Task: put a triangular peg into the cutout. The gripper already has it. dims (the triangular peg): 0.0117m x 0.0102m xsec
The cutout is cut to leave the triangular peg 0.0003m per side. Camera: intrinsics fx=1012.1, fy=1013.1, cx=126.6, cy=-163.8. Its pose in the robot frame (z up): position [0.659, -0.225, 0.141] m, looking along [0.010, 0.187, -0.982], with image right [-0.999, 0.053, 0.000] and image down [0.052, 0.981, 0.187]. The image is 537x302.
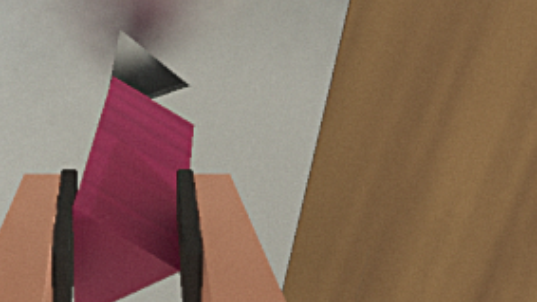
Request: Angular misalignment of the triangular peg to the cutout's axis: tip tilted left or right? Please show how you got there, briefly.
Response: Tip at (139, 121)
30 mm back along its center line: (110, 261)
If it were straight, that would be at (143, 268)
The difference has a component of 33.3 px left
At about 10.49 px/mm, that's 33.3 / 10.49 = 3.2 mm
Its rear end leans asin(3.2 / 30) = 6° that way, so its tip points right
Answer: Right
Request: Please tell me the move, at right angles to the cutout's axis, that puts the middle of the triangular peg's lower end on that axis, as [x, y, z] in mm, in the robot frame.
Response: [0.0, 0.2, 0.0]
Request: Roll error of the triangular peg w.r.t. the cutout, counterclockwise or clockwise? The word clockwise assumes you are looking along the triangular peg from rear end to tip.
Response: Counterclockwise
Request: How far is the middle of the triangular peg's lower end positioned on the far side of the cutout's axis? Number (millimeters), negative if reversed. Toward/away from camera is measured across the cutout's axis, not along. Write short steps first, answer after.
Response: Tip at (139, 121), cutout at (138, 77)
Gap along the axis ≈ 13.6 mm
Pushed straight in, it lands at (138, 76)
Its miss has a component of 1.1 px to the near side
Scale that way ≈ 6.82 px/mm
Offset = 1.1 / 6.82 = 0.2 mm
Answer: -0.2
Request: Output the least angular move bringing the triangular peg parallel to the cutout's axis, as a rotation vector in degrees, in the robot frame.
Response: [-1, -6, 0]
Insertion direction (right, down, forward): [0.00, -0.19, 0.98]
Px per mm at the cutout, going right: 7.3
